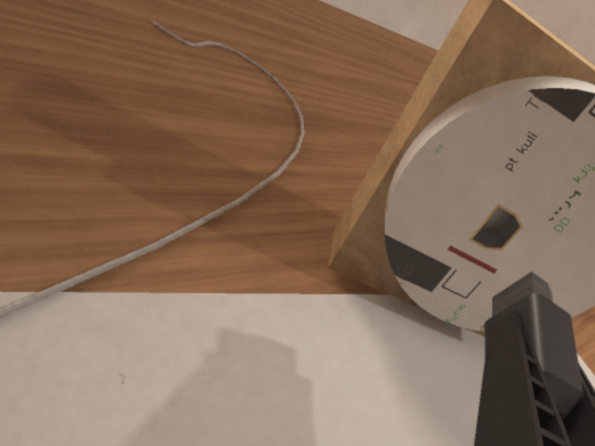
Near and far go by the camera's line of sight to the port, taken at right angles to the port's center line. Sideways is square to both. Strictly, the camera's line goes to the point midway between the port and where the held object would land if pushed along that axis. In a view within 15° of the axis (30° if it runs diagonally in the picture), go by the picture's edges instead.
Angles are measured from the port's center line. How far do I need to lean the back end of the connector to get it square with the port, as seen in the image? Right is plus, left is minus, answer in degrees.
10°
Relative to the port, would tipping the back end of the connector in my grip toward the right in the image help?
Yes
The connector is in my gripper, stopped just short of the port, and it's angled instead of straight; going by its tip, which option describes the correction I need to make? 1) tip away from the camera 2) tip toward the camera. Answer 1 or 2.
1
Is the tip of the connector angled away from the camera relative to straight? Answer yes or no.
no
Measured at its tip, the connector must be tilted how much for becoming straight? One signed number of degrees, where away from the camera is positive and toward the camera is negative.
+5°
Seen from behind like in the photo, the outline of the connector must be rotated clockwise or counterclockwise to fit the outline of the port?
counterclockwise
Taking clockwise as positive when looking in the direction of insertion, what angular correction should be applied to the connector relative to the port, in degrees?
-7°
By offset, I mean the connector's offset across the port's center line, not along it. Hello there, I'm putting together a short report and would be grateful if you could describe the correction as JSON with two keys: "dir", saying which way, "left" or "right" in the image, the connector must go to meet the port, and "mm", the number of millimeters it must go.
{"dir": "left", "mm": 2}
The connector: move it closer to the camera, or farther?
Farther
